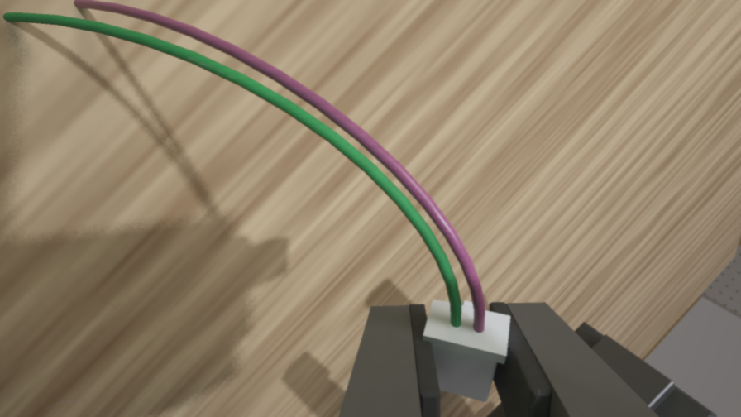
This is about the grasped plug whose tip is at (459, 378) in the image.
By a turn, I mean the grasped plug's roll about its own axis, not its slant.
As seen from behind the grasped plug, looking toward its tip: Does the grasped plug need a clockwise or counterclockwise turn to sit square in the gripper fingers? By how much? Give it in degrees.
Counterclockwise, 18 deg
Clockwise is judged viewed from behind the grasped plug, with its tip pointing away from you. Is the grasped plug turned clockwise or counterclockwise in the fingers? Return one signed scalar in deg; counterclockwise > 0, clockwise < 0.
-18
